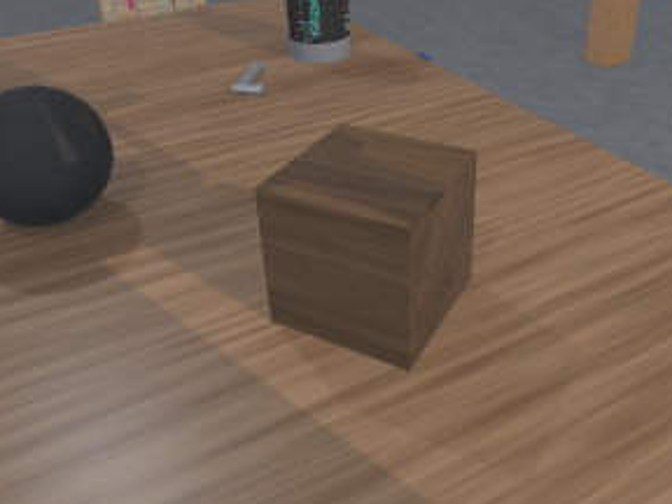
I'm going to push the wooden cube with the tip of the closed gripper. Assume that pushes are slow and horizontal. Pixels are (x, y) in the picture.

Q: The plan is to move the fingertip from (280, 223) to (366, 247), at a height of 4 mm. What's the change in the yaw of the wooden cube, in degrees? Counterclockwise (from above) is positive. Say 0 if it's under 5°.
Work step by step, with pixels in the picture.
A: In the picture, it goes mostly right.
The center of mass is at (372, 237). Projected to the push's height, it's at (374, 289).
The push's line passes above the center of mass.
Pushing right, above the center of mass, turns it clockwise.
Answer: -16
